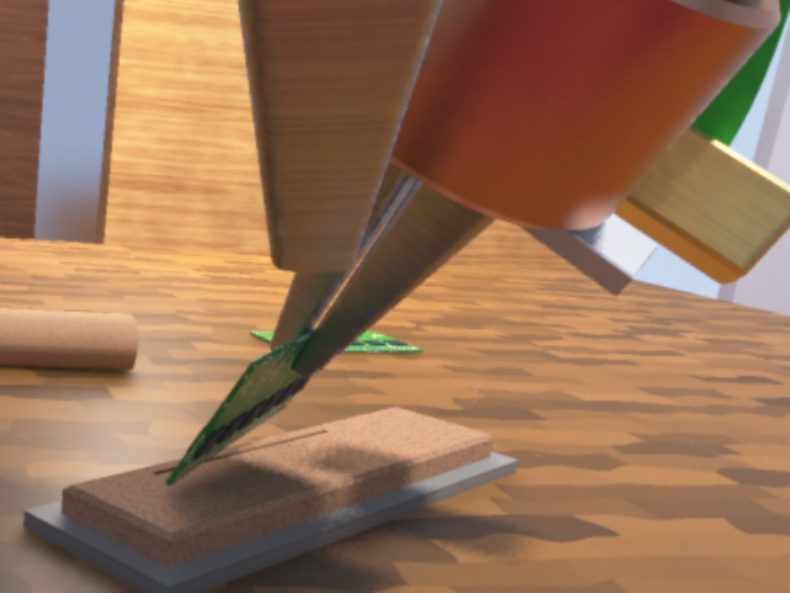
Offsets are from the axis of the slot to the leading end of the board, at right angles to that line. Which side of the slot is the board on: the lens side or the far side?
the lens side
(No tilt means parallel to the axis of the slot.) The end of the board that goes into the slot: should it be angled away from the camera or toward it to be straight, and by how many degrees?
Toward the camera, 15°
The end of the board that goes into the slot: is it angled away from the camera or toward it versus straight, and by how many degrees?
Away from the camera, 15°
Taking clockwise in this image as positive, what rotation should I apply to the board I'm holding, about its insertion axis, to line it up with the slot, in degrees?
+17°
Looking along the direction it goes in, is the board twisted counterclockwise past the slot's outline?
Yes.
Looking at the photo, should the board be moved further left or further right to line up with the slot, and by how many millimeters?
Further right, 5.3 mm
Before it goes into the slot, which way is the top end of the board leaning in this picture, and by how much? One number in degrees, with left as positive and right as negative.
-26°
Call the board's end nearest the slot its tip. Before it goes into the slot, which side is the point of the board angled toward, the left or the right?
It's angled toward the left.
